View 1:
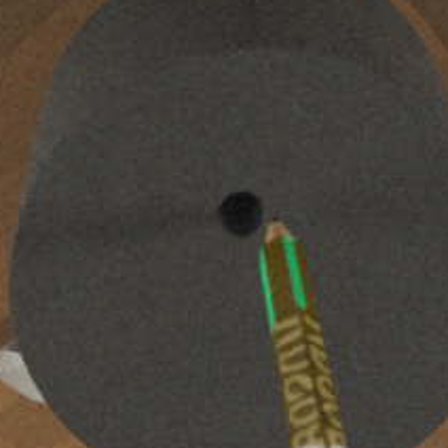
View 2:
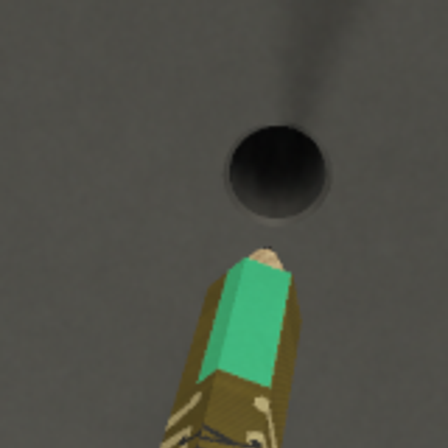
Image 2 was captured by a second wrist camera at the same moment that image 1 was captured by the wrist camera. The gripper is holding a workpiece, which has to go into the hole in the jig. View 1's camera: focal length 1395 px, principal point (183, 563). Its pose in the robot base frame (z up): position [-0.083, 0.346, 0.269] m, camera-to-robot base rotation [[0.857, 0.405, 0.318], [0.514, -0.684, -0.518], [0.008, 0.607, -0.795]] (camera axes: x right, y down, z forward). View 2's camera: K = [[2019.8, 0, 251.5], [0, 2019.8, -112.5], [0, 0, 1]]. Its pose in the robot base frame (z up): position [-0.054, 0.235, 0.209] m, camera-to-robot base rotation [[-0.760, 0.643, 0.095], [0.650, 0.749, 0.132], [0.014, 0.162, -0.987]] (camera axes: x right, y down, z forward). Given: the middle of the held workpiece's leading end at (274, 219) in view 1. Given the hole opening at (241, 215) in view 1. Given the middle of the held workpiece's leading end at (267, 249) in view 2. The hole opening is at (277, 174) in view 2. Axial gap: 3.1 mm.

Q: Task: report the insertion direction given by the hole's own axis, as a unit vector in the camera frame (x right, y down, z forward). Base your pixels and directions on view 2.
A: [-0.01, -0.16, 0.99]
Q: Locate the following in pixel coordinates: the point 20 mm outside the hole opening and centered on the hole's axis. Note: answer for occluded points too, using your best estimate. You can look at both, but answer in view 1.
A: (246, 271)
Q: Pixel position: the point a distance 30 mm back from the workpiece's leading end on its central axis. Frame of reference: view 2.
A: (229, 417)
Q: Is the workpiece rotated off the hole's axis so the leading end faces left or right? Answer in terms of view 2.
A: Right
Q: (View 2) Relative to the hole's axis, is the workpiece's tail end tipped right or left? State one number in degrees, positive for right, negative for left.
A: -6
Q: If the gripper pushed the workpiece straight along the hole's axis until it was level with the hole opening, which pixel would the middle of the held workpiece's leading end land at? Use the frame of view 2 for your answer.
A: (266, 236)
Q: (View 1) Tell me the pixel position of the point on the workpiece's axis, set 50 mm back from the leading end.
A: (310, 408)
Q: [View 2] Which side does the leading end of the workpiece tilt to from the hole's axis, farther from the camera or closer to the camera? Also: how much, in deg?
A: 0 deg
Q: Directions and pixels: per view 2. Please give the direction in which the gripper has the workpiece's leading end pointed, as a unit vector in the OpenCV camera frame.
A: [0.09, -0.17, 0.98]
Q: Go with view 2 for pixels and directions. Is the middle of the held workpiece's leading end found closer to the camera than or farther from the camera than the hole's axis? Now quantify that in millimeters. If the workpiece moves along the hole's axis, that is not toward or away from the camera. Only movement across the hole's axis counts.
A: Farther, 5 mm
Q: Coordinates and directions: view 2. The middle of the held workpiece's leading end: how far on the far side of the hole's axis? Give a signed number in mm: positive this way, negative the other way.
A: 5
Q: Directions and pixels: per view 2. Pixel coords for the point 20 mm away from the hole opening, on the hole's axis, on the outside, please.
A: (285, 263)
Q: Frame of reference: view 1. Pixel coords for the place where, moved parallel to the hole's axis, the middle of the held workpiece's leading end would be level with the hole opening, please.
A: (273, 211)
